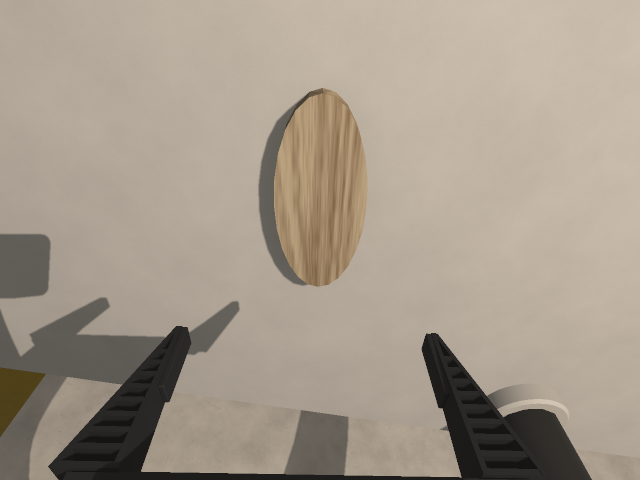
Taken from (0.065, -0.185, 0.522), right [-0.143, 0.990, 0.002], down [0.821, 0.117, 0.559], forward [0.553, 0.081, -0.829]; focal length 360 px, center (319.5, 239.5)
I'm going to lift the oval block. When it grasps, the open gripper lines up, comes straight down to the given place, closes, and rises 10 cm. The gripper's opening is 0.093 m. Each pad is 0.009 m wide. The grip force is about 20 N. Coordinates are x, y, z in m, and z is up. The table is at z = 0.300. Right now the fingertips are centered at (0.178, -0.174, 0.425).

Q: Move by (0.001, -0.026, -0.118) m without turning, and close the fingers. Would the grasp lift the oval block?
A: No

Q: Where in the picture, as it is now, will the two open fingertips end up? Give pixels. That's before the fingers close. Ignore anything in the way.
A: (202, 193) and (342, 198)

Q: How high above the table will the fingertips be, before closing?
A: 0.007 m

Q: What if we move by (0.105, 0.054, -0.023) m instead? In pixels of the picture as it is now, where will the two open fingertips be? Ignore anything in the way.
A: (299, 427) and (446, 431)

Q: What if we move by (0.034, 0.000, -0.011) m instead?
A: (201, 364) and (396, 369)

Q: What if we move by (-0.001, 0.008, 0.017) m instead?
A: (199, 371) and (457, 377)

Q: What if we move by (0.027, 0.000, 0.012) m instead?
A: (185, 400) and (410, 405)

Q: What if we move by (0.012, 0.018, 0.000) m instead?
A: (236, 357) and (456, 363)

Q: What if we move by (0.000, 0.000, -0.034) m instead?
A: (211, 278) and (406, 284)
